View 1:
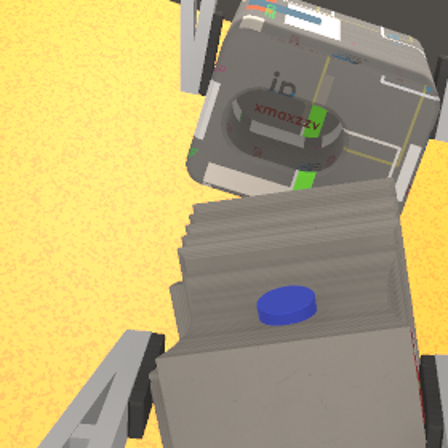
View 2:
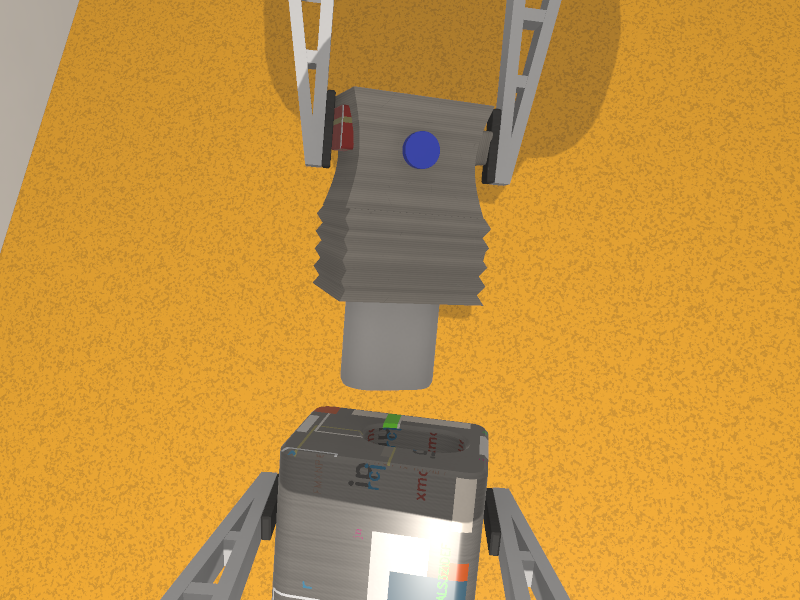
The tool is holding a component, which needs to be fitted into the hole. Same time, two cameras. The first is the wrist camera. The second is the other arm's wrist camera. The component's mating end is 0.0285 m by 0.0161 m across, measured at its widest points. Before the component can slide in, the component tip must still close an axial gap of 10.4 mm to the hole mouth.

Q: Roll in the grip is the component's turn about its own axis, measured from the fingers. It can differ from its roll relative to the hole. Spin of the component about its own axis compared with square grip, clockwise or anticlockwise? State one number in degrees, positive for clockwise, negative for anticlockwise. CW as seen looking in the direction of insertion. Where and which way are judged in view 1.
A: -13
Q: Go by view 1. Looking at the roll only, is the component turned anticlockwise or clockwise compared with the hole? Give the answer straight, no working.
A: Anticlockwise
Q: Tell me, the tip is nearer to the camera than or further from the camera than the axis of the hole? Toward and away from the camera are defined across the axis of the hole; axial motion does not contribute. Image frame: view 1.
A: Further
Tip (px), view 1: [309, 219]
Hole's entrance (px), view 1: [285, 132]
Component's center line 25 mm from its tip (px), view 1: [306, 265]
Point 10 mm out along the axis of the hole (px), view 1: [283, 146]
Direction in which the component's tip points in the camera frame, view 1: [0.02, -0.25, 0.97]
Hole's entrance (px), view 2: [414, 437]
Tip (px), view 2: [386, 383]
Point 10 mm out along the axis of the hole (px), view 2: [417, 402]
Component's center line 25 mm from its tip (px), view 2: [393, 301]
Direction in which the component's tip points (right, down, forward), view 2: [-0.08, 0.99, 0.14]
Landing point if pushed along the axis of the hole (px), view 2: [383, 416]
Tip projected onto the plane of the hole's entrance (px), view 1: [310, 202]
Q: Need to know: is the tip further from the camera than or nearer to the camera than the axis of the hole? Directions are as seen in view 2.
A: Further
